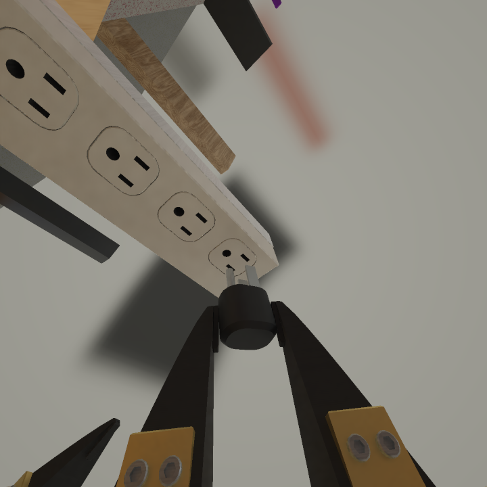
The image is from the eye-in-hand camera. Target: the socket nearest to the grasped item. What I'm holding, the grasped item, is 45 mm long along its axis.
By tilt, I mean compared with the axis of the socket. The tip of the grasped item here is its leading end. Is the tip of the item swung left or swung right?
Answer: It's swung left.
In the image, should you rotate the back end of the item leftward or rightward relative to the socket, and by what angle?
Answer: Leftward, 3°
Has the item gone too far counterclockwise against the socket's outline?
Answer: Yes
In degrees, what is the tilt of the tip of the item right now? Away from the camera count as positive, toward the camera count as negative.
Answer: -3°
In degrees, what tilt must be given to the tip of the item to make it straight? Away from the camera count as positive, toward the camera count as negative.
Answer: +3°
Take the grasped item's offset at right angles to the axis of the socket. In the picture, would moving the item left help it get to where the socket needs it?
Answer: Yes
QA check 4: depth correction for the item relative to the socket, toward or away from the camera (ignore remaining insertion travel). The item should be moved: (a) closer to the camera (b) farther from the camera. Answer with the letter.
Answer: a
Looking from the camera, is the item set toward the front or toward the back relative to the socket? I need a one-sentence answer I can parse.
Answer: It is set toward the back.
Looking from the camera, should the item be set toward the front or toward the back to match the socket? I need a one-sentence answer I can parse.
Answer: It should be set toward the front.
